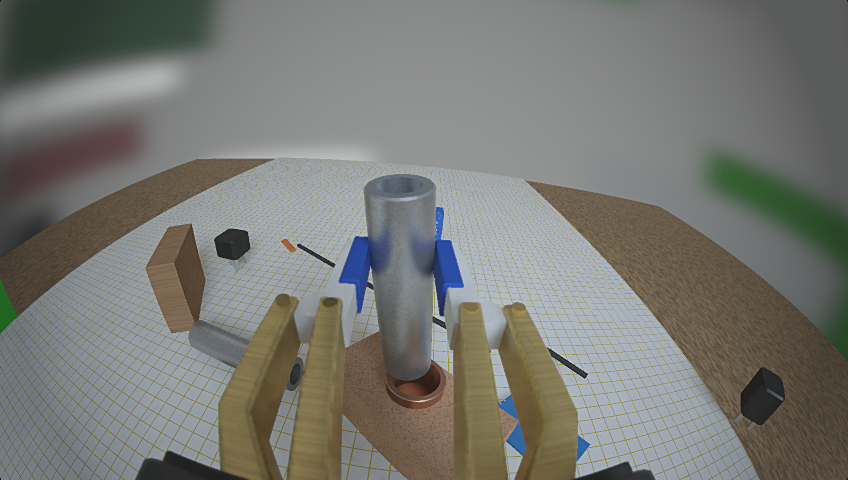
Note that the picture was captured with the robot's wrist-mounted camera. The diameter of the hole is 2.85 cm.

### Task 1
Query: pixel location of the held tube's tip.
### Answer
[407, 361]

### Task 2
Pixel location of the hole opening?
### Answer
[416, 376]

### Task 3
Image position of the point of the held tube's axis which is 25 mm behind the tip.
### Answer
[405, 333]

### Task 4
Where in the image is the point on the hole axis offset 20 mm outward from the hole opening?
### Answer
[419, 354]

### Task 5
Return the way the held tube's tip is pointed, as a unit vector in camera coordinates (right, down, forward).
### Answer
[0.00, 0.86, 0.51]

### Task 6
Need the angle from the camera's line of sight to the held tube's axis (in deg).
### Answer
36

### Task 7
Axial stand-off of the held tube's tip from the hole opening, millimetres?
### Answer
4.1 mm

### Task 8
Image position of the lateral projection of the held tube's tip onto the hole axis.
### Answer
[416, 372]

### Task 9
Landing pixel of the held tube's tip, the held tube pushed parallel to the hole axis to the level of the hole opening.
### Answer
[407, 365]

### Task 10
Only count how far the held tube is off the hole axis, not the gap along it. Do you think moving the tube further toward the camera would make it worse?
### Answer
No

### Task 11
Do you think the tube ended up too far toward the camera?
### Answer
No

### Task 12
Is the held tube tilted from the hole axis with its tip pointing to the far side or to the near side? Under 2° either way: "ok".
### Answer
far side

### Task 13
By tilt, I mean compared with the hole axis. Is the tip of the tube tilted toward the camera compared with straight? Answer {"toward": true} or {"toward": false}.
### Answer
{"toward": false}

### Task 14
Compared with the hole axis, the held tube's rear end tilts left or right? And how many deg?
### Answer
5° left

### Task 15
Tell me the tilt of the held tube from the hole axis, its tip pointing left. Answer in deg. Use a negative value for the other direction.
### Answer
-5
